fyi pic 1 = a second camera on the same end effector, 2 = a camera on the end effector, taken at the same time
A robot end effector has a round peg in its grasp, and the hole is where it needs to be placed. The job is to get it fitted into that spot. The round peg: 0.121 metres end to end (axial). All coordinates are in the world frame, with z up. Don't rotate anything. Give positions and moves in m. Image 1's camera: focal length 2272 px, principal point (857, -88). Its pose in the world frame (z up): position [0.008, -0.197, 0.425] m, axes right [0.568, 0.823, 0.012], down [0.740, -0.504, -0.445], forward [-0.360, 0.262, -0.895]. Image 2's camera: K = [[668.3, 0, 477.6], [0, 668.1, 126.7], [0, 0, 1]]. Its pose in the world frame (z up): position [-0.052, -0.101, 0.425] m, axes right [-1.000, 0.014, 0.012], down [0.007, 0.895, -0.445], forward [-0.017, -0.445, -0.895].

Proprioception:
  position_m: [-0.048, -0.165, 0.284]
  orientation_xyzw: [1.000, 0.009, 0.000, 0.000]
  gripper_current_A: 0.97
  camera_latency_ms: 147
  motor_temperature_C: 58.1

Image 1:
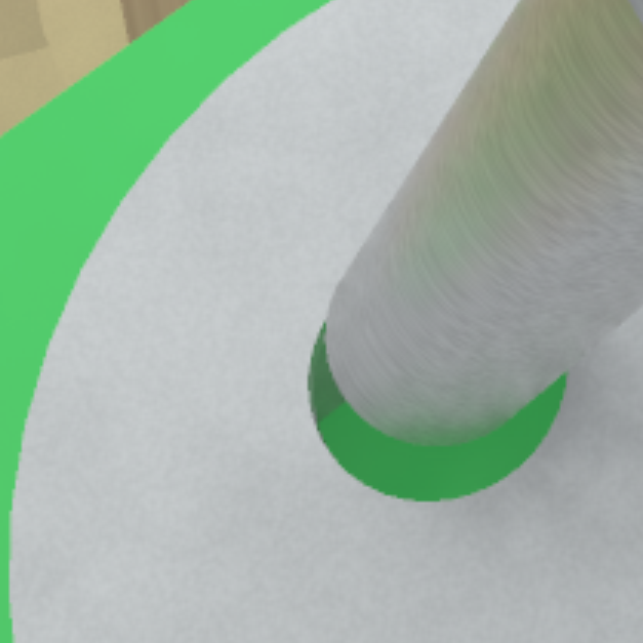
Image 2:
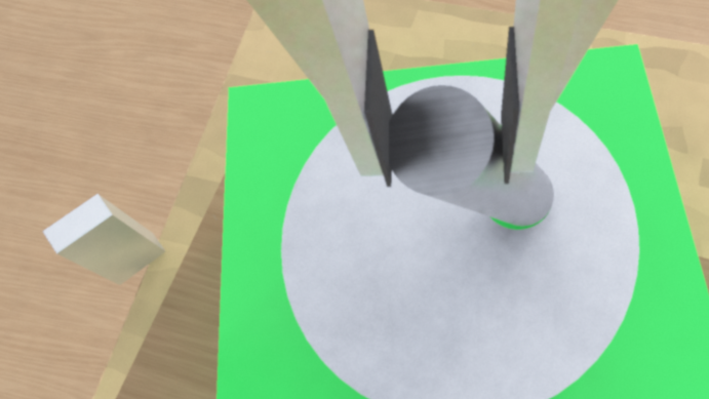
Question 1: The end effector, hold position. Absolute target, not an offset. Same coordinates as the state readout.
[-0.048, -0.165, 0.284]

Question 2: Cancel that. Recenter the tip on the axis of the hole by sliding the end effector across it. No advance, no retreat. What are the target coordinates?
[-0.046, -0.167, 0.284]
